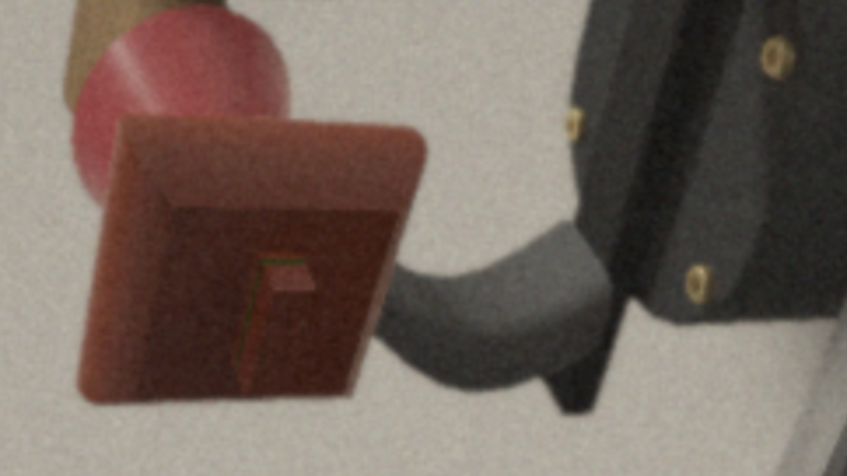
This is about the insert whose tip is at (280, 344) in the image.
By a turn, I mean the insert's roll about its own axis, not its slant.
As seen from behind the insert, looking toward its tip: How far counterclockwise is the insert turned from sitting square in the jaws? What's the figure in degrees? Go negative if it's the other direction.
4

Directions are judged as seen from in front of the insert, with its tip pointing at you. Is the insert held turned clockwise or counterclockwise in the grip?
clockwise
